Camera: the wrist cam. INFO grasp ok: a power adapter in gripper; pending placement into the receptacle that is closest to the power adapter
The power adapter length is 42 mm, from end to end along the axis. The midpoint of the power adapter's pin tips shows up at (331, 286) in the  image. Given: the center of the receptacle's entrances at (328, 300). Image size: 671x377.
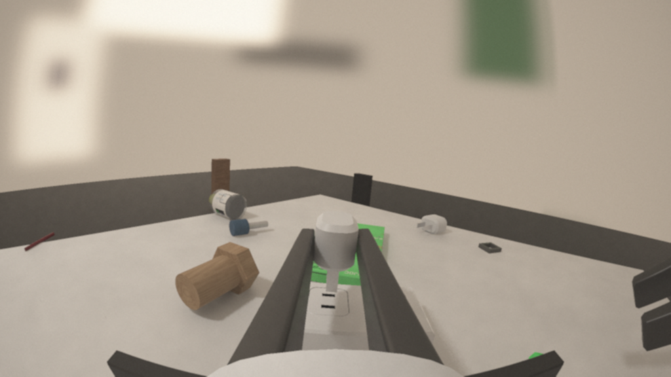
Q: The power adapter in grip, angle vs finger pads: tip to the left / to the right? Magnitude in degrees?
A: Left, 5 degrees

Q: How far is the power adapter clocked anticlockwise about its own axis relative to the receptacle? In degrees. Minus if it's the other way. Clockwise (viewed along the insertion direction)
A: 0

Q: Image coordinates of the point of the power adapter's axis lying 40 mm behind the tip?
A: (337, 221)

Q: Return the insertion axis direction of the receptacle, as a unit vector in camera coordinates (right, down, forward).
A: [-0.08, 0.98, 0.18]

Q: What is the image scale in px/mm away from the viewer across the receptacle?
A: 0.9

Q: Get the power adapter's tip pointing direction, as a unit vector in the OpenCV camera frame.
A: [-0.08, 0.98, 0.18]

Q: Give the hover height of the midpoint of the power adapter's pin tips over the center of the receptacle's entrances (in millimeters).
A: 10.7 mm

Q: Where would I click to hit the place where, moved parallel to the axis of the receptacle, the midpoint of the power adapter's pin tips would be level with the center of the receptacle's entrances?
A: (330, 301)

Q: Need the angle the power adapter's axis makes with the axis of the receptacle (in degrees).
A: 0 degrees
